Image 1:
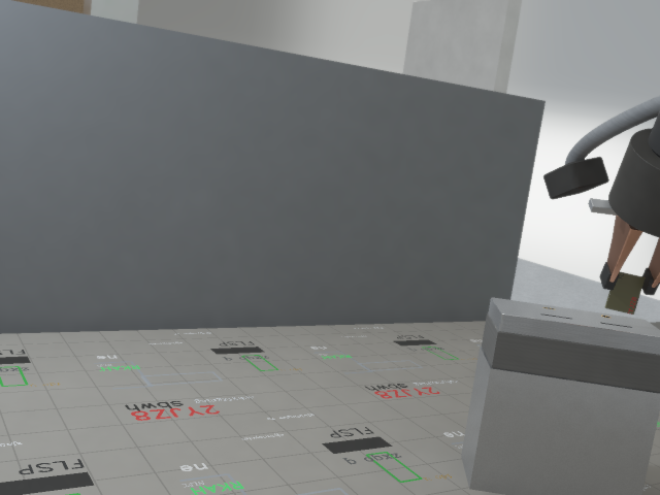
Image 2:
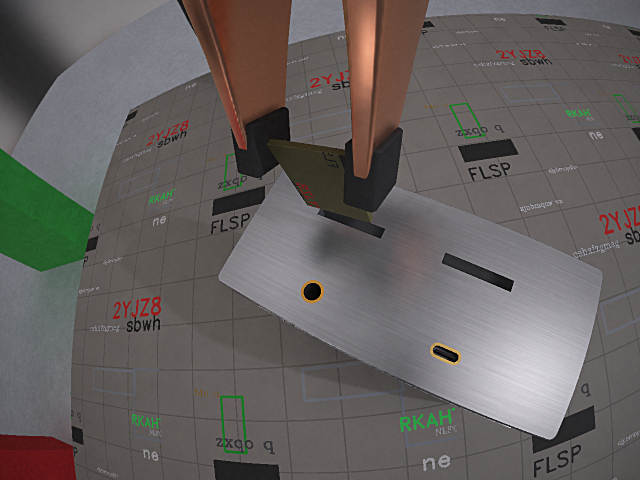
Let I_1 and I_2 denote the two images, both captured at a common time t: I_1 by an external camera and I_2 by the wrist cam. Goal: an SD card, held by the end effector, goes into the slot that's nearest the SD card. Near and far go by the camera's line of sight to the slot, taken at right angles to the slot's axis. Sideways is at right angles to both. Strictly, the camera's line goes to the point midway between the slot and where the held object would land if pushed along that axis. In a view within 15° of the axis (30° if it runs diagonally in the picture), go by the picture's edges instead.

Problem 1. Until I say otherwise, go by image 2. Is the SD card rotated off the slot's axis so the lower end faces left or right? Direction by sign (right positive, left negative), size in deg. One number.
3.5
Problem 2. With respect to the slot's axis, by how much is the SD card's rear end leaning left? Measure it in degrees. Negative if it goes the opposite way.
3.5
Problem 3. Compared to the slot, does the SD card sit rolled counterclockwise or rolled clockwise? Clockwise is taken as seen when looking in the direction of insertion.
Counterclockwise
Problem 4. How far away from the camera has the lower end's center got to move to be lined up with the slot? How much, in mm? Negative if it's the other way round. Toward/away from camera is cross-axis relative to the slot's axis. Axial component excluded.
1.2
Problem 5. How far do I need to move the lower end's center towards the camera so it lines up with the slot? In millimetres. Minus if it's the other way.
-1.2
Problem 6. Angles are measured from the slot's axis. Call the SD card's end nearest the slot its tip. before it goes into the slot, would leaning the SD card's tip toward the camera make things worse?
yes
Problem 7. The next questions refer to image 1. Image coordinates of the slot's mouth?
x=616, y=325
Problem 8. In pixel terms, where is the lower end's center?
x=619, y=311
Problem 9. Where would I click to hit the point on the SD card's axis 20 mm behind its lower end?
x=626, y=288
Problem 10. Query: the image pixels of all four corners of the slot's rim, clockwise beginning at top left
x=599, y=322, x=631, y=326, x=633, y=328, x=601, y=323
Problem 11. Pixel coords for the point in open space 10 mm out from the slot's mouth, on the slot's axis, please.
x=618, y=313
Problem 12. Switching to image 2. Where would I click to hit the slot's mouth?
x=350, y=221
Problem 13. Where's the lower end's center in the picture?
x=338, y=211
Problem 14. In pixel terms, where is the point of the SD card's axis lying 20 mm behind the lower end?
x=319, y=174
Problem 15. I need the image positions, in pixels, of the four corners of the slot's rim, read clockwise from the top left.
x=322, y=205, x=385, y=228, x=380, y=238, x=317, y=214
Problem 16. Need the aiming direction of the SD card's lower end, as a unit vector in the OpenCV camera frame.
[0.33, 0.42, 0.84]
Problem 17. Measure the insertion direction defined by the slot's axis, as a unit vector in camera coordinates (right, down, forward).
[0.26, 0.39, 0.89]
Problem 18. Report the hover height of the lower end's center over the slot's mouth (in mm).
11.2
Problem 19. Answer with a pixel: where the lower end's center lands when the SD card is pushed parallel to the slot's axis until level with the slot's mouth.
x=344, y=226
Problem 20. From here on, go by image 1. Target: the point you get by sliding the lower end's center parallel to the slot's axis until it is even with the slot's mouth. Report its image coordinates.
x=616, y=324
